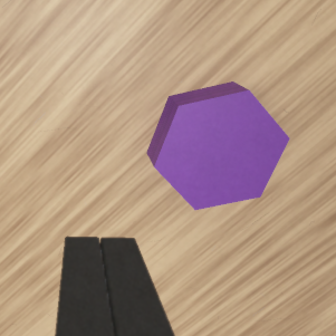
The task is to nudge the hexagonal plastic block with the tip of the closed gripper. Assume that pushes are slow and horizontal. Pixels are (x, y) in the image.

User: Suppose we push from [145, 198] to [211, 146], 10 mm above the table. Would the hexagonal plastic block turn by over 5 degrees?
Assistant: No
